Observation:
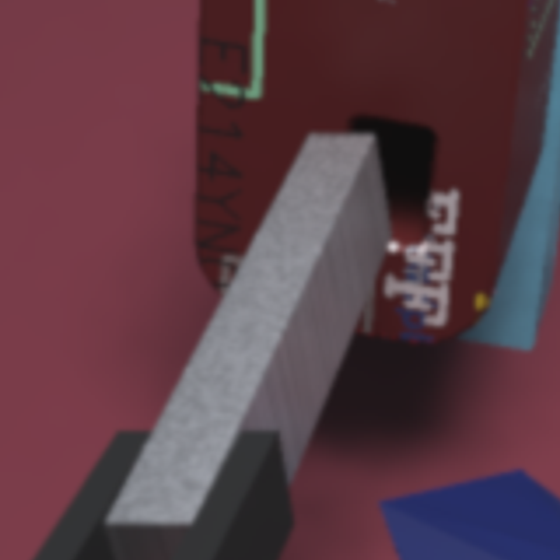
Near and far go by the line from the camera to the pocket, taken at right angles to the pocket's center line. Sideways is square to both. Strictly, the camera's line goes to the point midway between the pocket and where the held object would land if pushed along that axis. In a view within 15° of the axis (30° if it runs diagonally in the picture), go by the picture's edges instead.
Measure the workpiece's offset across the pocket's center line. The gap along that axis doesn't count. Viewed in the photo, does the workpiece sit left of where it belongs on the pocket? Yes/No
Yes
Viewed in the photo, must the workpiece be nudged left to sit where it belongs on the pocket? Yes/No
No
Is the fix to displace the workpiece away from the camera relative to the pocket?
Yes
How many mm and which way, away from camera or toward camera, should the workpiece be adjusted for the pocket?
2.0 mm away from the camera.
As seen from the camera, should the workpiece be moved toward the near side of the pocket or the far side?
far
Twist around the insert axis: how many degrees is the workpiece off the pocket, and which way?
11°, counterclockwise
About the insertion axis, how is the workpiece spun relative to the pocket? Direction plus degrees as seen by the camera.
CCW 11°
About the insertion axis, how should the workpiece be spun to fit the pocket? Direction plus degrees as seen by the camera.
CW 11°
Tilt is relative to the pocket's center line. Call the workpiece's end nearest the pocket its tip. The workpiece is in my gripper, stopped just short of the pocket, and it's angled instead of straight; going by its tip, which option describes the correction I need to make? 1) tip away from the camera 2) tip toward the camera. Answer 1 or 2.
1
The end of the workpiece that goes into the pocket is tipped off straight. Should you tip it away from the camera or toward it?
away
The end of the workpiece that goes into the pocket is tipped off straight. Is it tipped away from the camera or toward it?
toward
